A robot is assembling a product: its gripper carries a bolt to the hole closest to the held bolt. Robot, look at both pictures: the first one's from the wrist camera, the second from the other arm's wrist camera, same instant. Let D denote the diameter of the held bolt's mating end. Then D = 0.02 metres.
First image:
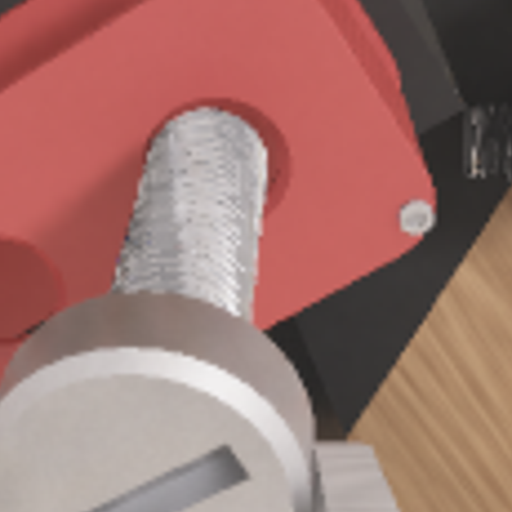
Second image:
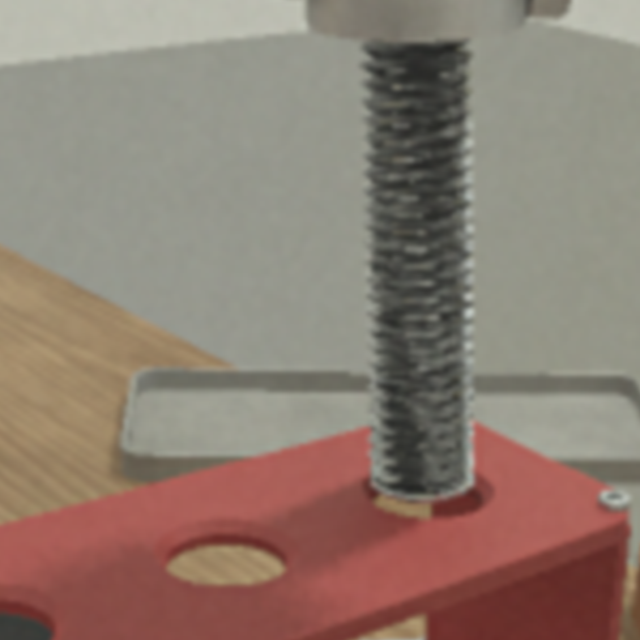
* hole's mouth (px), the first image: (216, 167)
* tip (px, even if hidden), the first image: (209, 161)
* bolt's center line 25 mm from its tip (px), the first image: (196, 221)
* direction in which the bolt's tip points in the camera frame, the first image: [0.11, -0.54, 0.83]
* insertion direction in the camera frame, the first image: [0.05, -0.55, 0.84]
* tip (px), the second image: (421, 482)
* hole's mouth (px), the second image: (428, 488)
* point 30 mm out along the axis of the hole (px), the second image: (437, 339)
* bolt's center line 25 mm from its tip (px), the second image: (420, 358)
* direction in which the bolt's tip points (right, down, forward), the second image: [0.00, 0.94, 0.33]
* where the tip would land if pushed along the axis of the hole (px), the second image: (421, 485)
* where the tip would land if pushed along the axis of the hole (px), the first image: (209, 159)

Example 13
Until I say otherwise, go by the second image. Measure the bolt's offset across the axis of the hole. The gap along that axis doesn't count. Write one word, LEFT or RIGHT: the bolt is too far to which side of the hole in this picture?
LEFT

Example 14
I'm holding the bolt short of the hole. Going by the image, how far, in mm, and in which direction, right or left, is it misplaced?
1.4 mm, left

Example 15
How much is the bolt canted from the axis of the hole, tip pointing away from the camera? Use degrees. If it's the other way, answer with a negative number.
0

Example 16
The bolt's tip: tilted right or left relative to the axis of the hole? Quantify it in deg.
4° right

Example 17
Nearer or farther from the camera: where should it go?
nearer

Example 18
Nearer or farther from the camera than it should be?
farther
